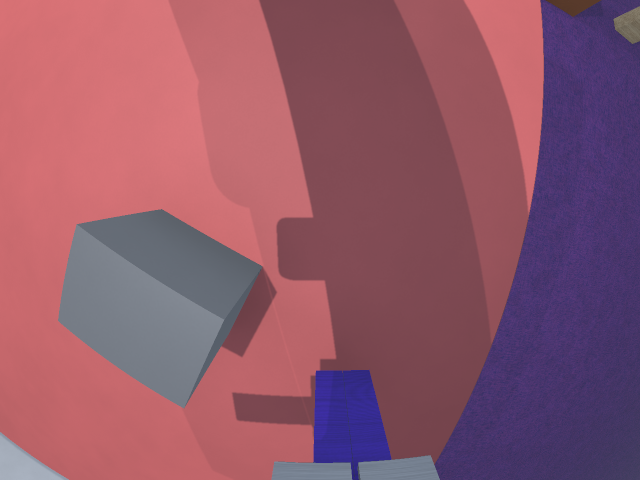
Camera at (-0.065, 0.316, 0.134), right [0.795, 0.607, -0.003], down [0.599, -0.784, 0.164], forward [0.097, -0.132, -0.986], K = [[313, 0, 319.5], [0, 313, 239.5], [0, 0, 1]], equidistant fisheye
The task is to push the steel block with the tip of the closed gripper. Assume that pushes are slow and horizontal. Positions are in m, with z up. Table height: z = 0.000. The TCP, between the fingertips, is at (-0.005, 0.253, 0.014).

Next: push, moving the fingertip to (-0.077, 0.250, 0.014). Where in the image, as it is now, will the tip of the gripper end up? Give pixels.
(204, 298)

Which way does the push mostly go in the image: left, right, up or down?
left

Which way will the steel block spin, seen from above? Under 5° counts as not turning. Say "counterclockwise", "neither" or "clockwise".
neither

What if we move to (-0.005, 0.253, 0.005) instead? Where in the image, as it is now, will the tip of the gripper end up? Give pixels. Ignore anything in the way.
(341, 373)
